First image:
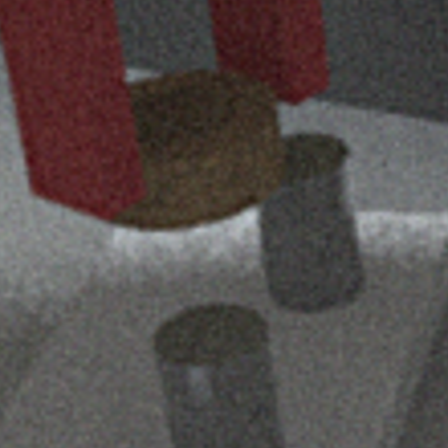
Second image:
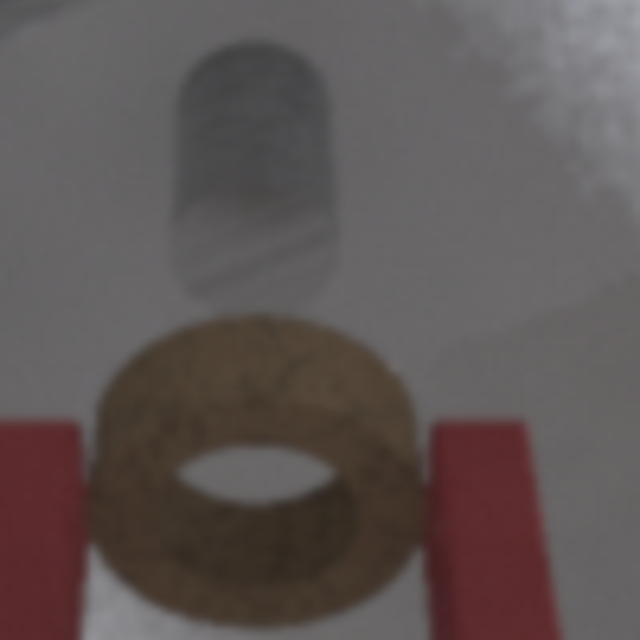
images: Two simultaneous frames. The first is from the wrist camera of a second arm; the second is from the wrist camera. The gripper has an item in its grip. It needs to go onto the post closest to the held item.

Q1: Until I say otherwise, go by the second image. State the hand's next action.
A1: It's lined up and straight, so guide it straight on.
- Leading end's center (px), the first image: (184, 181)
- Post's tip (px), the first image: (209, 334)
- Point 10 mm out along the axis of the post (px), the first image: (198, 269)
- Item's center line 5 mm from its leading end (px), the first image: (178, 146)
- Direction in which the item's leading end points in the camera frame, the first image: [0.07, 0.81, 0.58]
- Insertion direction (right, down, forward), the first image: [0.07, 0.81, 0.58]
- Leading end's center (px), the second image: (256, 433)
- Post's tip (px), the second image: (254, 253)
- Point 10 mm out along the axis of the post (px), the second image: (254, 327)
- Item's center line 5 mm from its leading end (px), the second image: (256, 478)
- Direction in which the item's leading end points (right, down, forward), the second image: [0.00, -0.63, 0.77]
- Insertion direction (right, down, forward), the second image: [0.00, -0.63, 0.78]
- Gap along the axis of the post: 23.1 mm
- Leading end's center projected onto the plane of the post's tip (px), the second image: (256, 252)
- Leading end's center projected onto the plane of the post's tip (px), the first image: (209, 335)

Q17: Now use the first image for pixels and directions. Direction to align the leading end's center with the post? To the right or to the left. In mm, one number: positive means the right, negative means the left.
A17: 0.0
